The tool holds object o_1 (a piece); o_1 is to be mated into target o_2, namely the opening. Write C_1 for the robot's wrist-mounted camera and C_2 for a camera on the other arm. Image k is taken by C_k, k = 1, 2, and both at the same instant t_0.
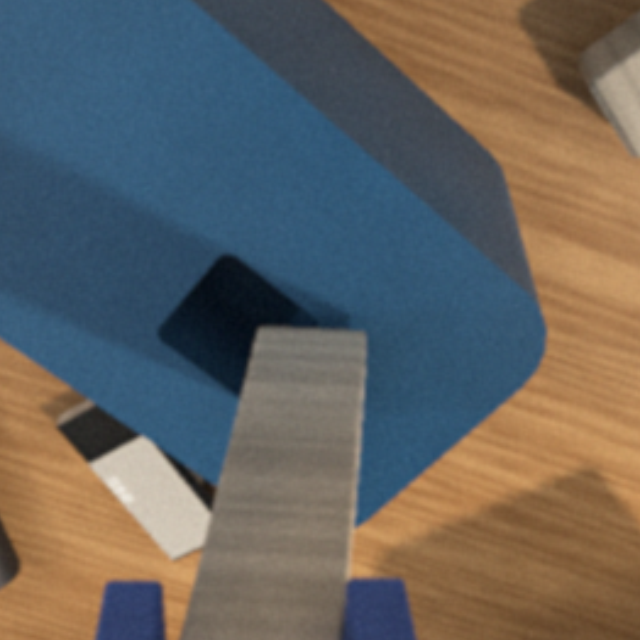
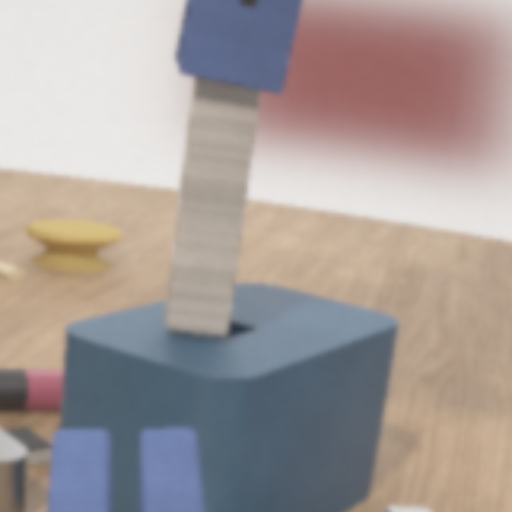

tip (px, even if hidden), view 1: (311, 373)
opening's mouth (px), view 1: (236, 329)
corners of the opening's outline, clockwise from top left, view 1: (226, 248), (323, 324), (246, 403), (152, 335)
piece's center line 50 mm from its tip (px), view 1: (276, 596)
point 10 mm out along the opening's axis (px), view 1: (230, 365)
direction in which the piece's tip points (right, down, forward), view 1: [0.12, -0.61, 0.78]
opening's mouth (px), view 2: (213, 326)
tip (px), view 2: (194, 329)
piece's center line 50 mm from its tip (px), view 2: (220, 127)
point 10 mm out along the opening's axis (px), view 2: (217, 288)
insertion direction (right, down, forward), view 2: [-0.08, 0.94, 0.34]
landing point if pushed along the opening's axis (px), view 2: (193, 335)
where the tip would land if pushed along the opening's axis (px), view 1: (312, 367)

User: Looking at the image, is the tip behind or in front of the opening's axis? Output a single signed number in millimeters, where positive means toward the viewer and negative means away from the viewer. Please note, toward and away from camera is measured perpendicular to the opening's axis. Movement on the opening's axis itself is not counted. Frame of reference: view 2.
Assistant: 11.3

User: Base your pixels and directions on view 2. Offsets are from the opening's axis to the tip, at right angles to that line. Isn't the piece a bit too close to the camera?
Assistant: Yes

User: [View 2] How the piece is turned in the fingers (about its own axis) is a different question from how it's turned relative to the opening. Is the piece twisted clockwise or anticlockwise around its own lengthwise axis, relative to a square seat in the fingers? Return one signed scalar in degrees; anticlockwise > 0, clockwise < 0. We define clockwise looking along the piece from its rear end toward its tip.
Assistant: 0

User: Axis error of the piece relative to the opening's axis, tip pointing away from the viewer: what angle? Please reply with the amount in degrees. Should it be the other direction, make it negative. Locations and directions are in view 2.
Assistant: -2

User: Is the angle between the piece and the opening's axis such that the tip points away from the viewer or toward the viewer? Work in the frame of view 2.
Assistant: toward

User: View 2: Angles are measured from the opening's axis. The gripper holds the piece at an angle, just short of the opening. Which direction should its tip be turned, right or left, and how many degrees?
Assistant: Right, 2 degrees

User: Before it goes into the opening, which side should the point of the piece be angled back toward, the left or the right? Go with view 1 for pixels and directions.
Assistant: It should be angled back toward the left.

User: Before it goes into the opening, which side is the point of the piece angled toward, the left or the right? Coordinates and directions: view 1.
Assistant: It's angled toward the right.
